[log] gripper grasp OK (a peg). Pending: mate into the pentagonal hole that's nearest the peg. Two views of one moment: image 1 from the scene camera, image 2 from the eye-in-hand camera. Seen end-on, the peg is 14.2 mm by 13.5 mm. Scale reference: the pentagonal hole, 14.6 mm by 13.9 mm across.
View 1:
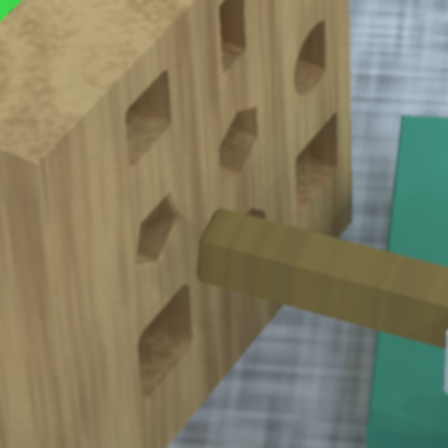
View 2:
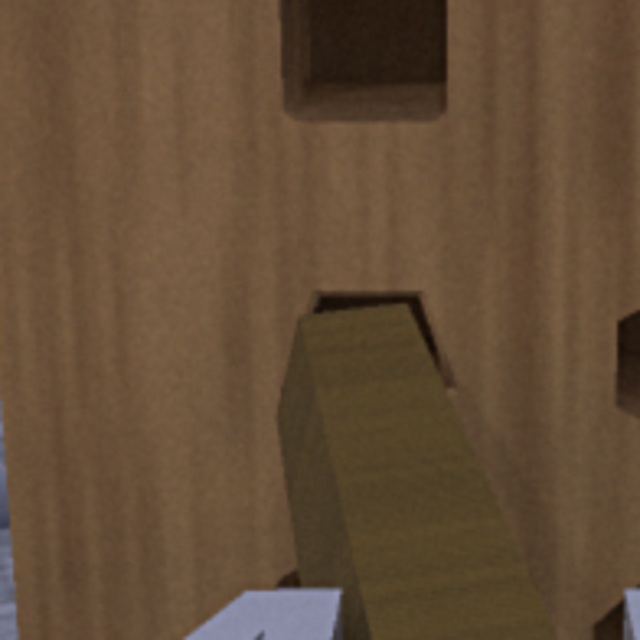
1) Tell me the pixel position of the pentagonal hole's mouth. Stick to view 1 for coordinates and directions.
(157, 233)
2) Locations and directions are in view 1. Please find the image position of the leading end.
(208, 244)
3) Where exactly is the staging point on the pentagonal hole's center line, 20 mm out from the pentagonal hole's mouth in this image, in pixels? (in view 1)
(248, 271)
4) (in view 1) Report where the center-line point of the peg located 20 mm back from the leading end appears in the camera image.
(309, 271)
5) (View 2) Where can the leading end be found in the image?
(358, 375)
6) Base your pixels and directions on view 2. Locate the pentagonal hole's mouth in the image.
(369, 364)
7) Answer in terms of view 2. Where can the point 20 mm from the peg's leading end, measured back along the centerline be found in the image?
(386, 466)
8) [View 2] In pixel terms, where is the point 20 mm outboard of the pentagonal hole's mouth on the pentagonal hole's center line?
(351, 443)
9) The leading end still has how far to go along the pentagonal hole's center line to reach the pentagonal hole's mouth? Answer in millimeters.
11 mm
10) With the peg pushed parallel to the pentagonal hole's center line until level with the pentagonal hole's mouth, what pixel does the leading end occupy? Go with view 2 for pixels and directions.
(368, 335)
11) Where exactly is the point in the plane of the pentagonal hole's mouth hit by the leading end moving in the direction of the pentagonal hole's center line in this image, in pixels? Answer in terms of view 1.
(156, 223)
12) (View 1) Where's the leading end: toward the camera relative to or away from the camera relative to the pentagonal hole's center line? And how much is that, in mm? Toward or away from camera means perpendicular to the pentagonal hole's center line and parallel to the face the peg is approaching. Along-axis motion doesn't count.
Toward, 2 mm
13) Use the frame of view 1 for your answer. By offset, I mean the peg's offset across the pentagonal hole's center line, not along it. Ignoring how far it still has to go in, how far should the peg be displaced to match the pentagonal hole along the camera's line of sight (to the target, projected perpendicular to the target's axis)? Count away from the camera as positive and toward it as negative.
+2 mm
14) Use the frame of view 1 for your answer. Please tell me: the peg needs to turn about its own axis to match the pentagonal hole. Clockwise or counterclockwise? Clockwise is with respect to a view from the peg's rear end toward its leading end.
Clockwise
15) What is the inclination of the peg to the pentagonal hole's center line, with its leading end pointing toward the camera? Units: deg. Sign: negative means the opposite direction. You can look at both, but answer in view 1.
7
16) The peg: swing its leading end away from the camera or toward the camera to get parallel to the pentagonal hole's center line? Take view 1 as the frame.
Away
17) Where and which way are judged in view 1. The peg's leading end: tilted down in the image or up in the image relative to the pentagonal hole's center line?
Down
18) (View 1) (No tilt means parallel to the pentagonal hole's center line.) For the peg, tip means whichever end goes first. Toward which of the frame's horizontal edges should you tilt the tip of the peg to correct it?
Toward the top edge
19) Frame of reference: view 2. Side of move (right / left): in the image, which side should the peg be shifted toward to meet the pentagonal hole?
Right
